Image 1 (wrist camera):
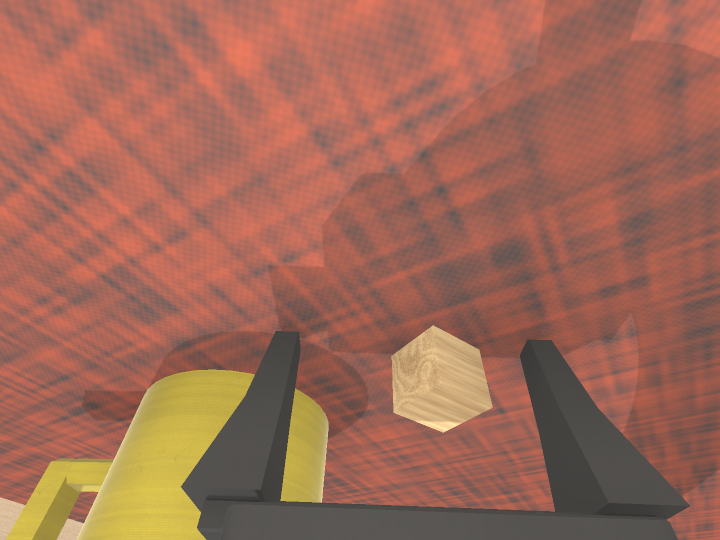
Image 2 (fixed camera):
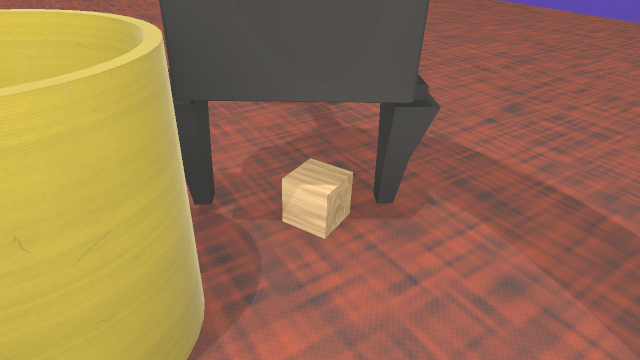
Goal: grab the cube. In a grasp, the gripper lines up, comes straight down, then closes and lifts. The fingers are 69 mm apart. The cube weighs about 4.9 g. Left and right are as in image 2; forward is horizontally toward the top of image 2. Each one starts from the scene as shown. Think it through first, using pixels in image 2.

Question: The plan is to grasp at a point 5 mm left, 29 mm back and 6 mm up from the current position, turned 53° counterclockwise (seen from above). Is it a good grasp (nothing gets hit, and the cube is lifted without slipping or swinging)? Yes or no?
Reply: Open fingertips: (205, 286) and (328, 187)
Their height above the table: 9 mm
Way in: a finger hits the mug at (153, 48).
Answer: No

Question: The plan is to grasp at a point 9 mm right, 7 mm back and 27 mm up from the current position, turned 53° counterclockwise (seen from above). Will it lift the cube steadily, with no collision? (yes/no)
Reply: Open fingertips: (258, 190) and (363, 122)
Their height above the table: 30 mm
Way in: clear.
Between the pads: nothing. They close 10 mm short of it.
Answer: no
